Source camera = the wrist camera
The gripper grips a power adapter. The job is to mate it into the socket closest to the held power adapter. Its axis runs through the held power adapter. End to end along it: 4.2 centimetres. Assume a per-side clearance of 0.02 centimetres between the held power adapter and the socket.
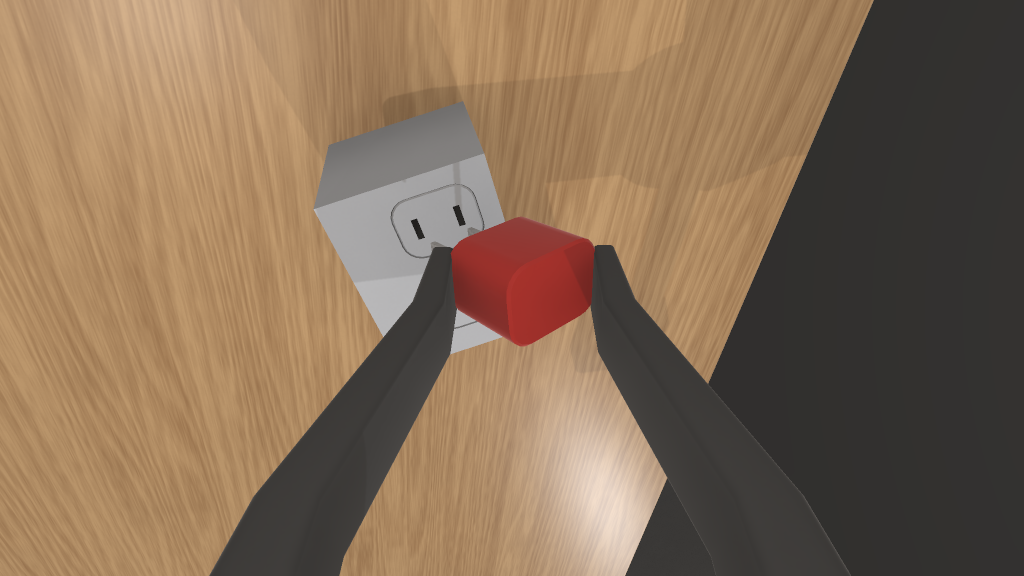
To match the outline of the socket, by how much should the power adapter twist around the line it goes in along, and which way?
Anticlockwise, 13.2°.
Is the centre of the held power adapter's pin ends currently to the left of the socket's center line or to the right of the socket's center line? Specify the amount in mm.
right, 3 mm
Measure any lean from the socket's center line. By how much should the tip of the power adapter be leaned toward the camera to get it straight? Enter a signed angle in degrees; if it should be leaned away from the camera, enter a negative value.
5.5°
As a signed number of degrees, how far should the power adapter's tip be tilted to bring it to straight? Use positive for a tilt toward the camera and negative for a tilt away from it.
+5.5°
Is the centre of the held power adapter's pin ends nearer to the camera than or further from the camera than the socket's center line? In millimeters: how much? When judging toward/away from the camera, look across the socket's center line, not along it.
further, 4 mm
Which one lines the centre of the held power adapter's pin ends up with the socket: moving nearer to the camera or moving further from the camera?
nearer
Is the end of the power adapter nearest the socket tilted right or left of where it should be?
left
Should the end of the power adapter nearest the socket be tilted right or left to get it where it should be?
right
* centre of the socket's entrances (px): [438, 222]
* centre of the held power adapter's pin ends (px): [452, 244]
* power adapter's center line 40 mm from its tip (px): [550, 290]
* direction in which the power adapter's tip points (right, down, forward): [-0.65, -0.32, 0.69]
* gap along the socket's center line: 7 mm
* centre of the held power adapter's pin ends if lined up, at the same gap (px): [440, 234]
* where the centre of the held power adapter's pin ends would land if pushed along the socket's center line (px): [449, 232]
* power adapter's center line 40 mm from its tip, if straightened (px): [469, 332]
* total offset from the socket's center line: 5 mm
